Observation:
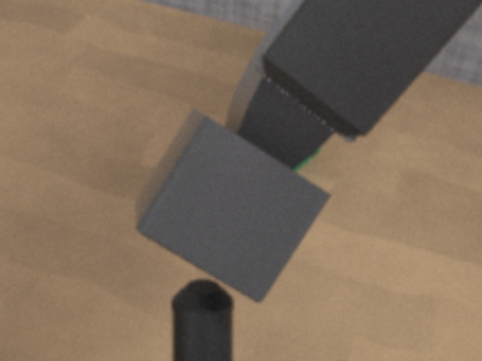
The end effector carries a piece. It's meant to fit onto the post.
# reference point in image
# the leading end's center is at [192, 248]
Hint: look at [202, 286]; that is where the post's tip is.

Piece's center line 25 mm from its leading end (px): [286, 99]
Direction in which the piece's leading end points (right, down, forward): [-0.53, 0.84, 0.08]
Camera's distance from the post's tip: 10.6 cm
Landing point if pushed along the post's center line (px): [192, 284]

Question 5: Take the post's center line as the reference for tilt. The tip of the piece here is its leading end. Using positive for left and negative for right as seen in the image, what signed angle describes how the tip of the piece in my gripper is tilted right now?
32°

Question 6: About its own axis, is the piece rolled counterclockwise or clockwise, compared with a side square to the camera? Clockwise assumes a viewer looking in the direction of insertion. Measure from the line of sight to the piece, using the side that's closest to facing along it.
Counterclockwise

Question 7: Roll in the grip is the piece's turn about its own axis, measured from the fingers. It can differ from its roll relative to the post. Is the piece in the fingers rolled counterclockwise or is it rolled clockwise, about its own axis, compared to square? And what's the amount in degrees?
Counterclockwise, 6°

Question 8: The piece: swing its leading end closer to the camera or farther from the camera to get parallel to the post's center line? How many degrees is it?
Farther, 2°

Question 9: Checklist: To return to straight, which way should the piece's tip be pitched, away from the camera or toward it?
The tip should be pitched 2° away from the camera.

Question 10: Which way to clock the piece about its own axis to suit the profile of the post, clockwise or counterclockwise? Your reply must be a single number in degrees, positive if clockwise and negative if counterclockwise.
6

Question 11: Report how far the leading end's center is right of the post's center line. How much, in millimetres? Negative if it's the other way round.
-1

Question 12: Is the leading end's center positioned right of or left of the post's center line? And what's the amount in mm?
Left, 1 mm
